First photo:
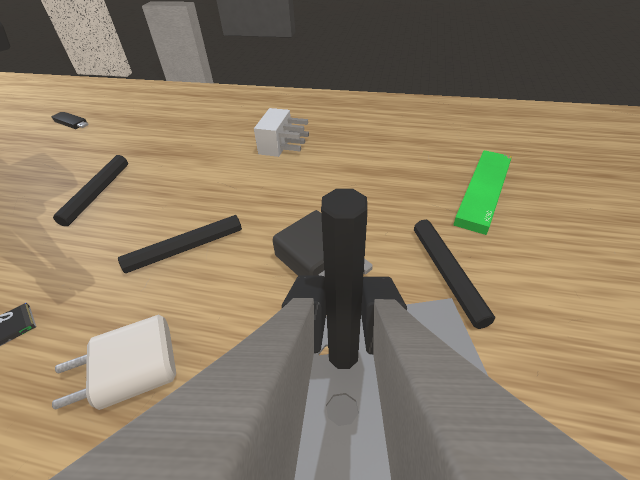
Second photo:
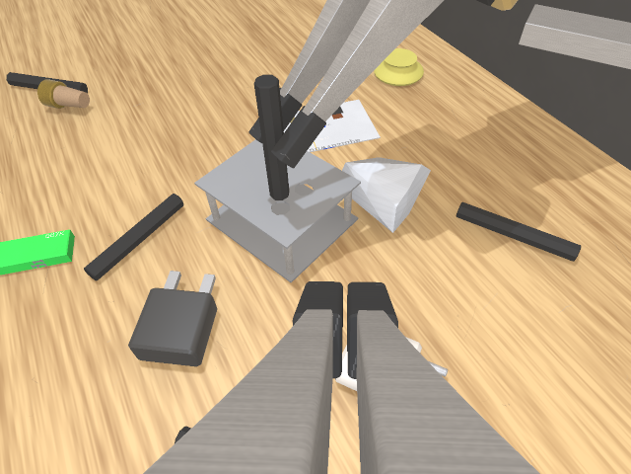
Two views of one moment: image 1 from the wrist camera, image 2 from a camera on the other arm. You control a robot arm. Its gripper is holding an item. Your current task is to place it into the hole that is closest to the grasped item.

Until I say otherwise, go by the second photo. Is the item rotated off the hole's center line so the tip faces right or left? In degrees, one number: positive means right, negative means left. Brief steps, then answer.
Tip at (279, 194)
50 mm back along its center line: (271, 128)
If it were straight, that would be at (271, 128)
The difference has a component of 0.0 px right
At about 1.91 px/mm, that's 0.0 / 1.91 = 0.0 mm
Its top leans asin(0.0 / 50) = 0° that way
=> 0
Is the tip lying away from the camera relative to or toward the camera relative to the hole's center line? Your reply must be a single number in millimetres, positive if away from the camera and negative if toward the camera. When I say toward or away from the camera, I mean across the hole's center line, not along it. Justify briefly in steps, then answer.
The second photo: tip at (279, 194), hole at (280, 207)
The first photo: tip at (343, 356), hole at (333, 356)
Let g be the gap along the axis, d the offset away from the second photo's camera, and s the offset to the right in the second photo
s ≈ 0.5 mm
In the second photo it looks 8.2 mm out along the axis: 0.68 g + 0.74 d = 8.2
In the first photo it looks 0.0 mm out along the axis: 0.46 g - 0.5 d - 0.74 s = 0.0
Solving: g = 6.4 mm, d = 5.2 mm
=> 5.2
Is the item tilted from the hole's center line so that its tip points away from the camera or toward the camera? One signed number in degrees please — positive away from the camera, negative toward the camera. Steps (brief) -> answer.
Tip at (279, 194)
50 mm back along its center line: (271, 128)
If it were straight, that would be at (271, 128)
The difference has a component of 0.0 px away from the camera
At about 1.2 px/mm, that's 0.0 / 1.2 = 0.0 mm
Its top leans asin(0.0 / 50) = 0° that way
=> 0
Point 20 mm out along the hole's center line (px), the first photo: (332, 330)
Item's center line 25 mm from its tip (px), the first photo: (343, 320)
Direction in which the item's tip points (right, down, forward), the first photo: [0.04, 0.70, 0.71]
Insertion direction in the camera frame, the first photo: [0.04, 0.70, 0.71]
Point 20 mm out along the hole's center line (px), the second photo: (277, 184)
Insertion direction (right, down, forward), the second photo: [0.02, 0.63, 0.78]
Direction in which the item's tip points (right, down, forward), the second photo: [0.02, 0.63, 0.78]
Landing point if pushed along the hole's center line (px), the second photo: (280, 201)
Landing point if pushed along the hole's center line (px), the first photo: (343, 363)
